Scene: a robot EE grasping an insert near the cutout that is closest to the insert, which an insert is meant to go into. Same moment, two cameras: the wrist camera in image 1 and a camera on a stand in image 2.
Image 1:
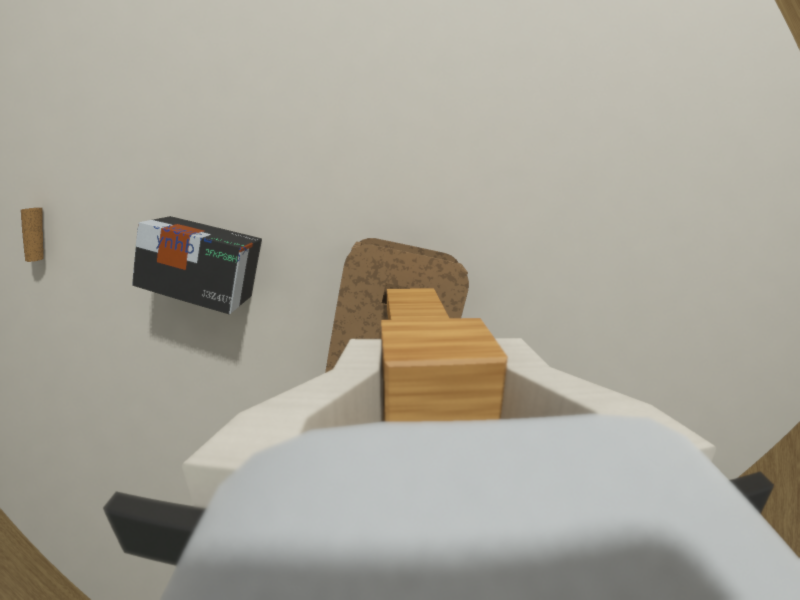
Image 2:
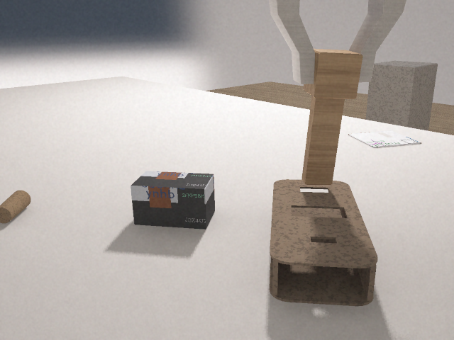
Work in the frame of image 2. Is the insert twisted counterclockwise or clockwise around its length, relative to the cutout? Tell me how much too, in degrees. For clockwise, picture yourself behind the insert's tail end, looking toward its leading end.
12° counterclockwise
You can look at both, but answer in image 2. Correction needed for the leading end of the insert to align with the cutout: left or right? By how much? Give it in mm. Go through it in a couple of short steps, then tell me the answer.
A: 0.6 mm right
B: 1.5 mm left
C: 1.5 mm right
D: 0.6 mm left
Leading end at (316, 182), cutout at (314, 189)
Gap along the axis ≈ 5.2 mm
Pushed straight in, it lands at (316, 189)
Its miss has a component of 1.9 px right
Scale that way ≈ 1.28 px/mm
Offset = 1.9 / 1.28 = 1.5 mm
Answer: B
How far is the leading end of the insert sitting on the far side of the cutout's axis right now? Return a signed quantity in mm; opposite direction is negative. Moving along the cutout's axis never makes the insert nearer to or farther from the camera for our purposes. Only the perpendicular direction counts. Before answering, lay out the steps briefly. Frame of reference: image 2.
Image 2: leading end at (316, 182), cutout at (314, 189)
Image 1: leading end at (410, 298), cutout at (406, 298)
Let g be the gap along the axis, d the offset away from image 2's camera, and s the offset to the right in image 2
s ≈ 1.5 mm
In image 2 it looks 5.5 mm out along the axis: 0.93 g + 0.37 d = 5.5
In image 1 it looks 0.3 mm out along the axis: 0.26 g - 0.91 d + 0.33 s = 0.3
Solving: g = 5.2 mm, d = 1.7 mm
Answer: 1.7
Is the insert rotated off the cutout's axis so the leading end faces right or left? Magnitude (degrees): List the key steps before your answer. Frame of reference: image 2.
Leading end at (316, 182)
50 mm back along its center line: (324, 121)
If it were straight, that would be at (319, 121)
The difference has a component of 4.9 px right
At about 1.36 px/mm, that's 4.9 / 1.36 = 3.6 mm
Its tail end leans asin(3.6 / 50) = 4° that way, so its leading end points left
Answer: 4° left
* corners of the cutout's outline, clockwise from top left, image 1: (385, 282), (430, 292), (425, 313), (381, 303)
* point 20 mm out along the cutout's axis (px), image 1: (406, 310)
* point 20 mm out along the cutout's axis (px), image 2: (315, 165)
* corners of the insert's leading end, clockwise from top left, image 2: (303, 180), (326, 181), (329, 185), (305, 184)
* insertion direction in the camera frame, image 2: [0.02, 0.94, 0.33]
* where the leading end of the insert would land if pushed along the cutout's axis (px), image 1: (409, 295)
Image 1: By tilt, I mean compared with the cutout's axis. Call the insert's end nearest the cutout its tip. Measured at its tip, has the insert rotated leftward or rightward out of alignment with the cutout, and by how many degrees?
Leftward, 4°
